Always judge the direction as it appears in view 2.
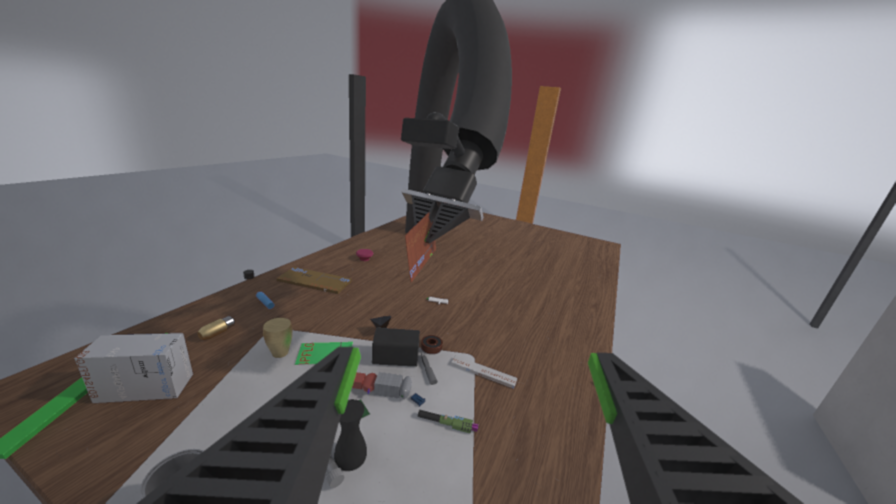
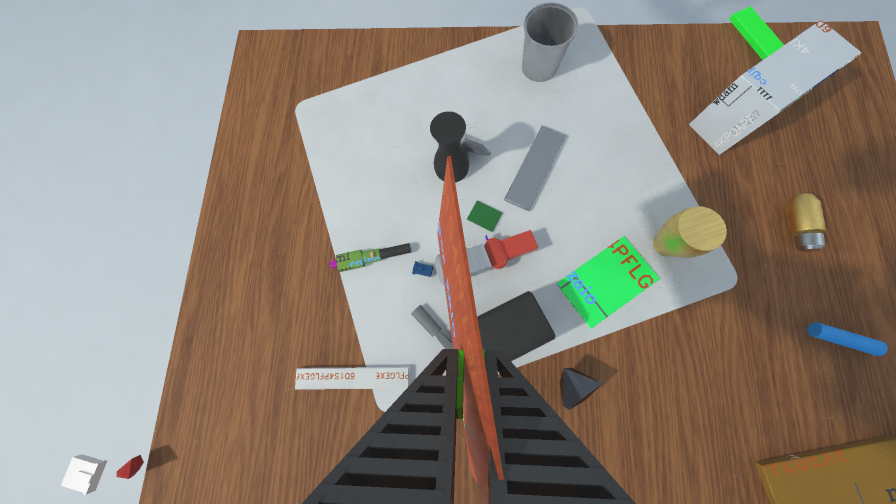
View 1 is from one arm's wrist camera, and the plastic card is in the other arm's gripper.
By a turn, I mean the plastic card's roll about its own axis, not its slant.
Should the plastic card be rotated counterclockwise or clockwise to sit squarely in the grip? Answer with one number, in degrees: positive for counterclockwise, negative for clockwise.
8.4
